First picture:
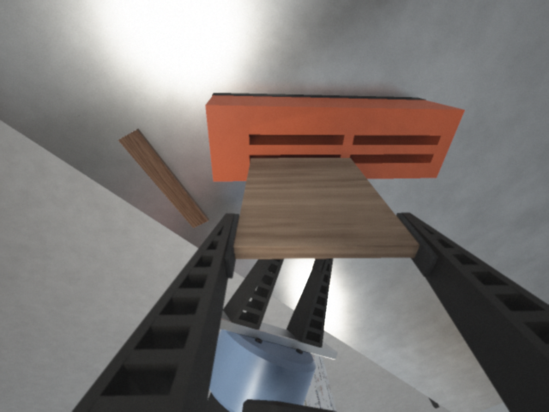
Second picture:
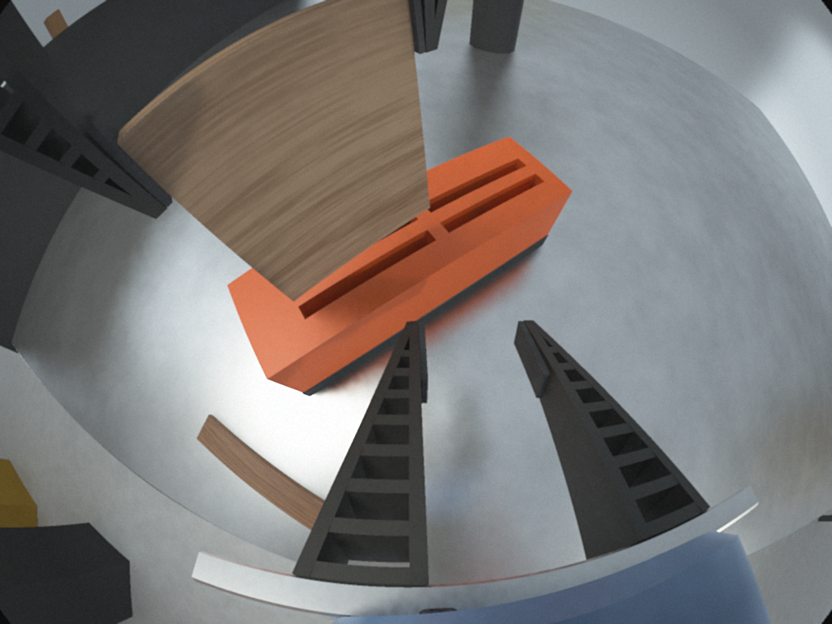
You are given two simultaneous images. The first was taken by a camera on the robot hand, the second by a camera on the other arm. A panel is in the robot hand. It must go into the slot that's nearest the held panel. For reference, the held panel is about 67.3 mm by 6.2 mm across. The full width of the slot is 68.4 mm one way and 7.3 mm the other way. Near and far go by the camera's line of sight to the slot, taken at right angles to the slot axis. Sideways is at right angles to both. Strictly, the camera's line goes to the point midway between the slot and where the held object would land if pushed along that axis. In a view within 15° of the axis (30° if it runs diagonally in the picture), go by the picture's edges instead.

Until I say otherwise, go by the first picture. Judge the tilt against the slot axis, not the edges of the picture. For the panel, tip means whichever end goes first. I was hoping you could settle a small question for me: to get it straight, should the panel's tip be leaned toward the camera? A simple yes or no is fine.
Yes
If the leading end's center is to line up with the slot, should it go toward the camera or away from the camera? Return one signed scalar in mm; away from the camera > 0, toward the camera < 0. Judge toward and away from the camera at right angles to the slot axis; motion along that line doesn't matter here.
3.1
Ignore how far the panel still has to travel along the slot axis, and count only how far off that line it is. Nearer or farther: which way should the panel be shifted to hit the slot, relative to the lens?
Farther
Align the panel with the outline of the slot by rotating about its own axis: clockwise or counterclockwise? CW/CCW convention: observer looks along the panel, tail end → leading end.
Clockwise
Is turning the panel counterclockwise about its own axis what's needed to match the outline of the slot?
No
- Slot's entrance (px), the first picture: (295, 159)
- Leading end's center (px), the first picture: (300, 162)
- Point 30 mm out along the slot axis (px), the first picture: (304, 176)
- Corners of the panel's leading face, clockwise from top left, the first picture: (250, 158), (350, 157), (348, 166), (251, 166)
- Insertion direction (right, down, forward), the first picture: [-0.11, -0.52, 0.85]
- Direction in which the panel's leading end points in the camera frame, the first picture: [-0.01, -0.52, 0.85]
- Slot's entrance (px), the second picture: (368, 271)
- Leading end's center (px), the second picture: (358, 247)
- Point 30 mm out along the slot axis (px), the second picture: (356, 232)
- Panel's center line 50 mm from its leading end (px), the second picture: (315, 160)
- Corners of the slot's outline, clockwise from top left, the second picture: (297, 306), (427, 229), (436, 240), (304, 319)
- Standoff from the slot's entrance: 15.1 mm
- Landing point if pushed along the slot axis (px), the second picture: (364, 265)
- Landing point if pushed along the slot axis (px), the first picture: (296, 154)
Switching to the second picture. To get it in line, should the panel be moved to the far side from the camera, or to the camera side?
To the camera side, 3.5 mm.
